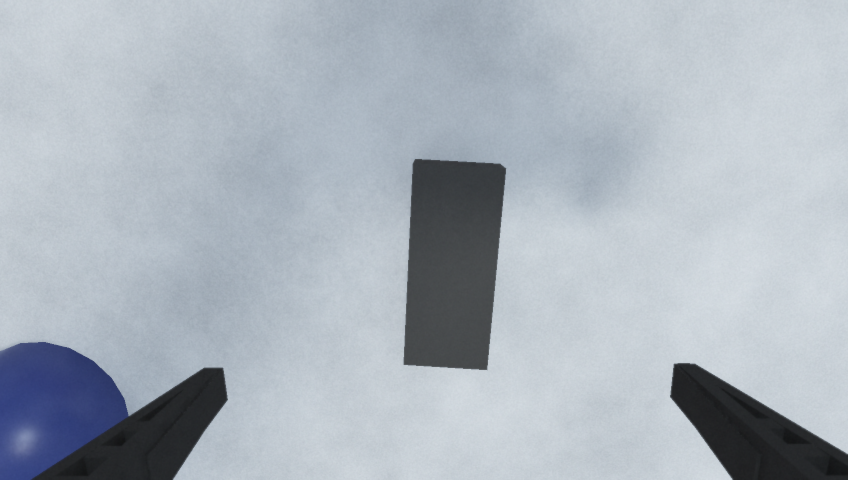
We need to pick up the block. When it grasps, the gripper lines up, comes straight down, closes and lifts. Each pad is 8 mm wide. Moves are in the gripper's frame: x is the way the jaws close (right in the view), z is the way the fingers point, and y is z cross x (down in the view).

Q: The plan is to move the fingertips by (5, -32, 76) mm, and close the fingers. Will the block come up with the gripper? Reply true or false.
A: true
